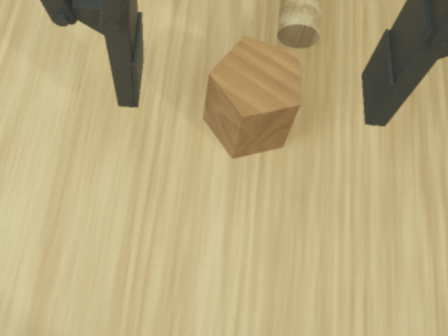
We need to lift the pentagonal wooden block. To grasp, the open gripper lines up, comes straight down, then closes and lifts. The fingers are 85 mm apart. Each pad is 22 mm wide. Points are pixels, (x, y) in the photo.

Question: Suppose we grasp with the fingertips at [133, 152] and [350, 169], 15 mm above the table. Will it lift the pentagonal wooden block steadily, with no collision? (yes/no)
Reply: no
